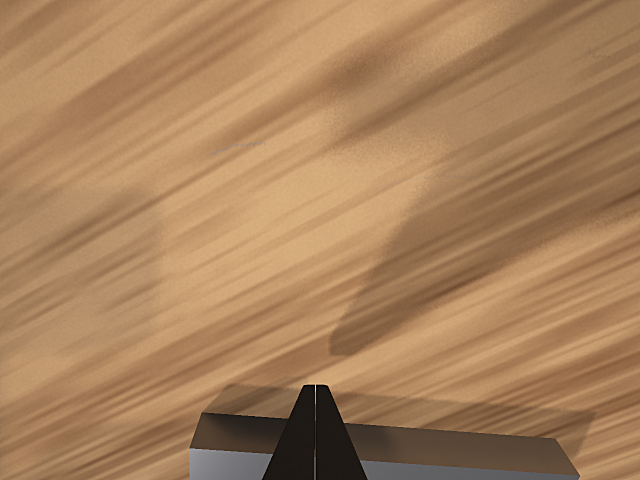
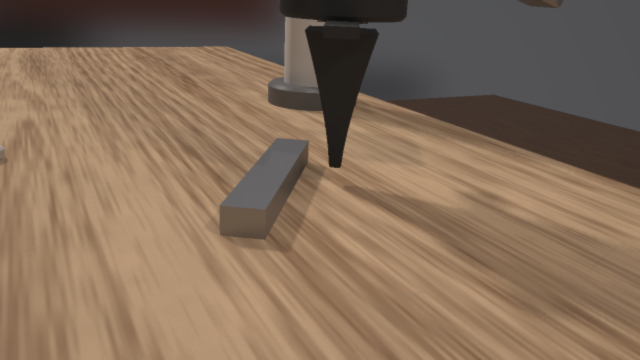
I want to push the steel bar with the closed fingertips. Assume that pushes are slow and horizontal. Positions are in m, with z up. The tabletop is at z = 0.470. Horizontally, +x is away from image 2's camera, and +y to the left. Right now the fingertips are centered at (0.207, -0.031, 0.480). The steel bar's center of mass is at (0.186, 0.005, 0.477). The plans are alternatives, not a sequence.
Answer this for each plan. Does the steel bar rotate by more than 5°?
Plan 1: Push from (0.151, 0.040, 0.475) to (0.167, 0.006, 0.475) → Yes.
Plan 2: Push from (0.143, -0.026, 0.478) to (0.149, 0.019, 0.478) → Yes.
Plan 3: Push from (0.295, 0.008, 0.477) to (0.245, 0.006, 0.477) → No.
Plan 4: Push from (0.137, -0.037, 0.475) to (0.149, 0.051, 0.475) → Yes.
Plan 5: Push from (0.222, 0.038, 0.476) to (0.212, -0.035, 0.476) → Yes.
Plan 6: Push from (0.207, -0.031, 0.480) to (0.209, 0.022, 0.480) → Yes.
